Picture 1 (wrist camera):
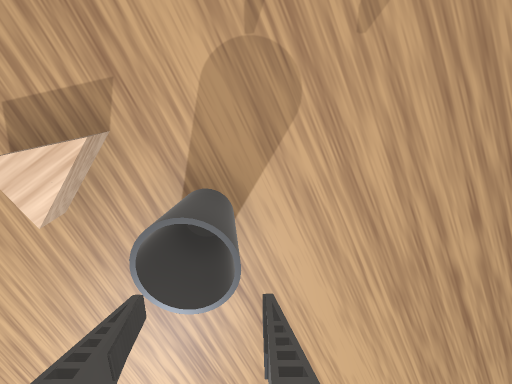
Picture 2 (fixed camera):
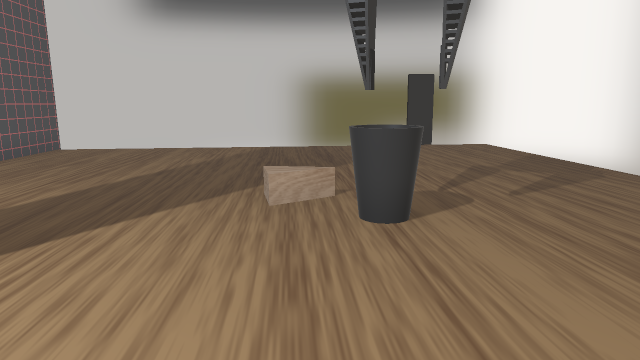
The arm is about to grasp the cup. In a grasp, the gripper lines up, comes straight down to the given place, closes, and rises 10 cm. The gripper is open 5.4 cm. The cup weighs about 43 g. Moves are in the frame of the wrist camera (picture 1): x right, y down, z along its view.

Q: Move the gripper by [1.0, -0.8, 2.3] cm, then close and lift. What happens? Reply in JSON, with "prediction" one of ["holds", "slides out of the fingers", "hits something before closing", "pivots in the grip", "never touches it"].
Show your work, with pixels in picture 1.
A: Open fingertips: [179, 274] and [279, 273]
Their height above the table: 8.5 cm
Way in: clear.
Between the pads: nothing. They close 0.6 cm short of it.
Answer: {"prediction": "never touches it"}

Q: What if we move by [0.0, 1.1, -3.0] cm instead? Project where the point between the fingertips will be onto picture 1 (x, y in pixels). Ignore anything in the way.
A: [189, 367]
